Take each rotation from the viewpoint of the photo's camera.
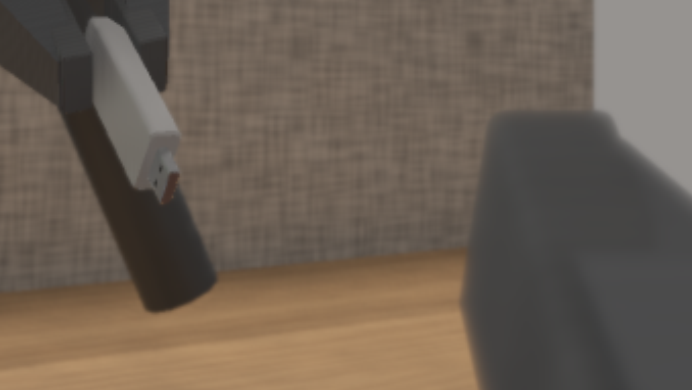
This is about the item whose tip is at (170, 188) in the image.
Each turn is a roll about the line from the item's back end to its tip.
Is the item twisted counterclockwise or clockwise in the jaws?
clockwise
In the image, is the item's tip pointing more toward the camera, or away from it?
toward
